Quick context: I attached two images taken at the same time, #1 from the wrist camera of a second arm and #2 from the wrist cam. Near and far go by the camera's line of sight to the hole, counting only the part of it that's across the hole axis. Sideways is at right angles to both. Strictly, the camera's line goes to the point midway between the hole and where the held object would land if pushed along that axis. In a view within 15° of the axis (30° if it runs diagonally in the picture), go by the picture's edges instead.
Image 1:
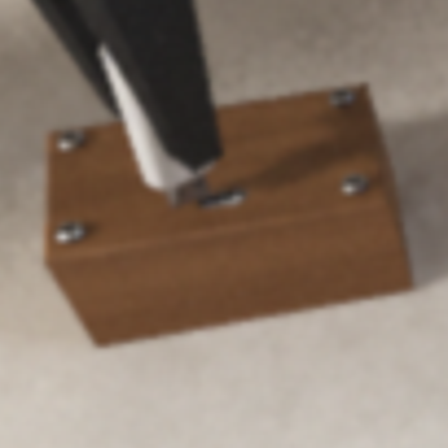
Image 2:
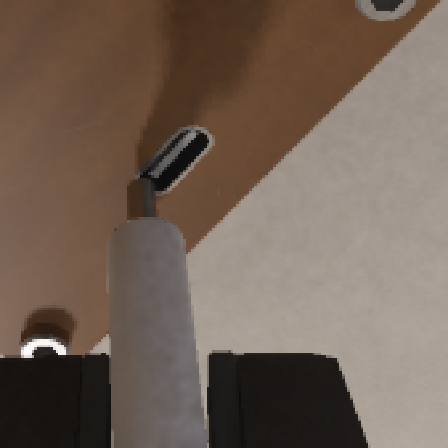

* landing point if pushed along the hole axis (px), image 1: (192, 204)
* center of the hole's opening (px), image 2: (173, 161)
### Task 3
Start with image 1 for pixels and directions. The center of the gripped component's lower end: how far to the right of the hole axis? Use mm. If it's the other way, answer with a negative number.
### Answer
-5.4
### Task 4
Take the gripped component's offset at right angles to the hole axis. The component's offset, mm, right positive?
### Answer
-5.4 mm
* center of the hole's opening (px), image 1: (222, 198)
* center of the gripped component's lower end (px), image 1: (190, 198)
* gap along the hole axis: 1.5 mm
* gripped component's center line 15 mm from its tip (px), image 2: (151, 359)
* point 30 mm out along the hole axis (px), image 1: (165, 70)
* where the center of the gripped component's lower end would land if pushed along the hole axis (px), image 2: (141, 198)
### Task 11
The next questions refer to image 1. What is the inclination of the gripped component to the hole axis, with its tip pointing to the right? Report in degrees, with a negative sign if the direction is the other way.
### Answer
-6
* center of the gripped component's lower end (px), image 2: (141, 211)
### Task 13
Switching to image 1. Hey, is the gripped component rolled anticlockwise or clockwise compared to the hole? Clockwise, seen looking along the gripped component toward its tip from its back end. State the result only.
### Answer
anticlockwise
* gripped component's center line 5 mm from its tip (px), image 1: (183, 178)
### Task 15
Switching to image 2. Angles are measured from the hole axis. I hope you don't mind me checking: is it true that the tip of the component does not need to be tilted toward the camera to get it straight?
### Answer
No
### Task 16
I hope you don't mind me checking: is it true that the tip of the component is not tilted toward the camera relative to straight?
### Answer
Yes
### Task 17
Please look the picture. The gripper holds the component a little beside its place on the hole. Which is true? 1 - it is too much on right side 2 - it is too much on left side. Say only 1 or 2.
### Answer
2
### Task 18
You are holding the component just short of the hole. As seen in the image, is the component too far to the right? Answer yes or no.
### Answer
No
